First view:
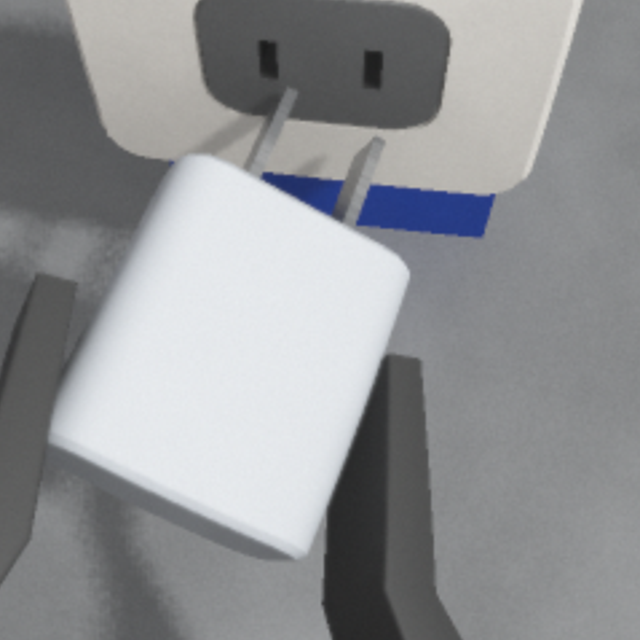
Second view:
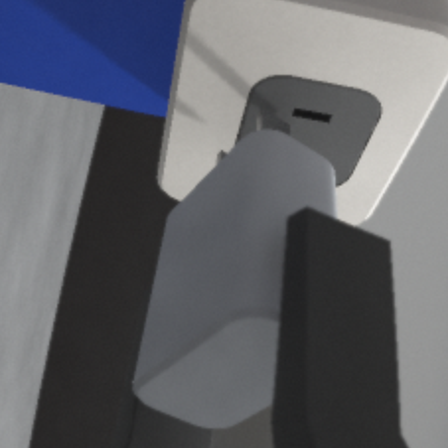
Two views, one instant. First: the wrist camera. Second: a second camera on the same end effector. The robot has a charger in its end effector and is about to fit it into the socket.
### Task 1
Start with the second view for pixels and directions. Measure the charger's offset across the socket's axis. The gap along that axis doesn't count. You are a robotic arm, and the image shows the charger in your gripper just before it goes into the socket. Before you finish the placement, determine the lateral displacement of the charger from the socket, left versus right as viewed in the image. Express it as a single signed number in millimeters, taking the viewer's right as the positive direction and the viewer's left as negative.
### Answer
-9 mm
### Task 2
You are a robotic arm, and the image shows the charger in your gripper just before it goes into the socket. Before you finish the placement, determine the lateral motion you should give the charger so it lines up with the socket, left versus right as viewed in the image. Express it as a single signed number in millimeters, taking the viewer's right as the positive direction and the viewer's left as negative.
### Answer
+9 mm
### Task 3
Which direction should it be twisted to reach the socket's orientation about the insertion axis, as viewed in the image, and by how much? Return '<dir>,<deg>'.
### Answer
counterclockwise,25
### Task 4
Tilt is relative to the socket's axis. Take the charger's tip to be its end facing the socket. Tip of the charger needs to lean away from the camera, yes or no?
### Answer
No
